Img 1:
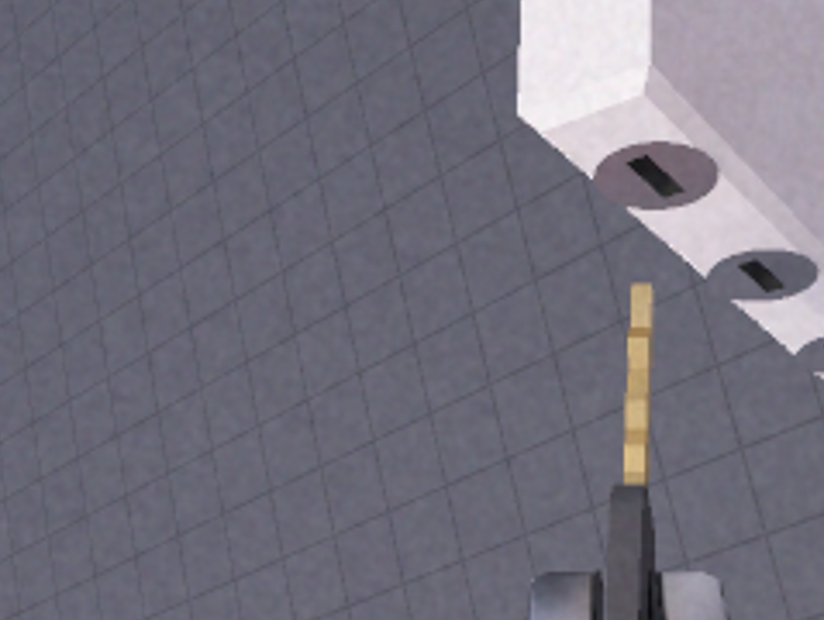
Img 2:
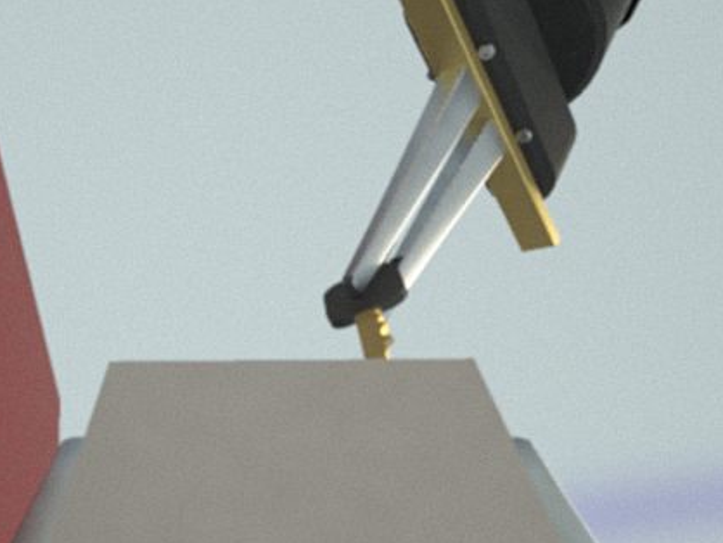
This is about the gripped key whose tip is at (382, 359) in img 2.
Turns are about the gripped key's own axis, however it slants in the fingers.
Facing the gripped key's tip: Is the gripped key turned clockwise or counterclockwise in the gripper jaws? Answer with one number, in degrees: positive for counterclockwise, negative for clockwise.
-6.5

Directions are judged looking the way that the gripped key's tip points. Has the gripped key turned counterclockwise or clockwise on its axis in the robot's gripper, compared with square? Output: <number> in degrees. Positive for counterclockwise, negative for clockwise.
6.5
